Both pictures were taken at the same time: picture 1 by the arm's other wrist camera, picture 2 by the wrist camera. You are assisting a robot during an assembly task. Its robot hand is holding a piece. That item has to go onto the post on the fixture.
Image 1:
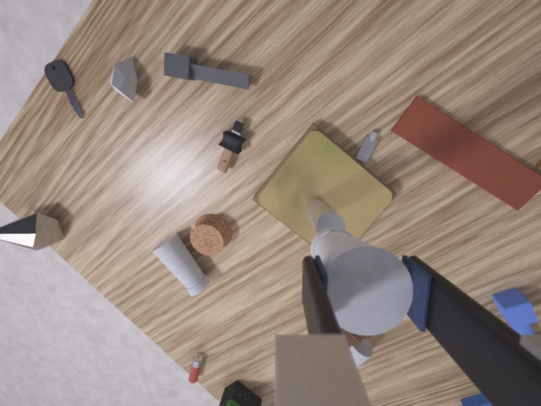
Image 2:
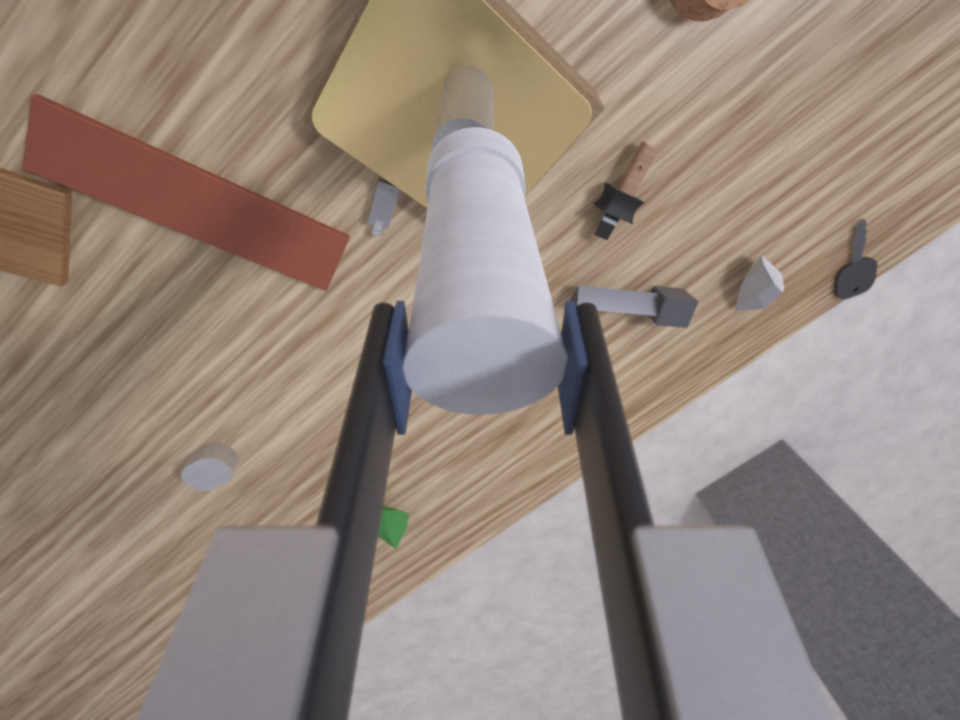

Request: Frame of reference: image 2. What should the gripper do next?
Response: Swing the piece's tail end 3° left and 7° to the near side, pivoting on its leading end. Shift the piece 4.0 mm left and 6.1 mm to the far side. Then push it straight on.
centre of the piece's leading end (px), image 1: [333, 249]
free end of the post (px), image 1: [330, 226]
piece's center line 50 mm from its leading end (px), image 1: [352, 273]
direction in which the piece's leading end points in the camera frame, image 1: [0.04, -0.05, 1.00]
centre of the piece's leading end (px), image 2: [474, 173]
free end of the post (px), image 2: [463, 151]
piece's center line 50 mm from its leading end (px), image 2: [481, 295]
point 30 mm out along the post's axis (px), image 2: [460, 191]
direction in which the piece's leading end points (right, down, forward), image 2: [-0.04, -0.79, 0.61]
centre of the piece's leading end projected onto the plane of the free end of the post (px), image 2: [476, 134]
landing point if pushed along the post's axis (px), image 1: [324, 234]
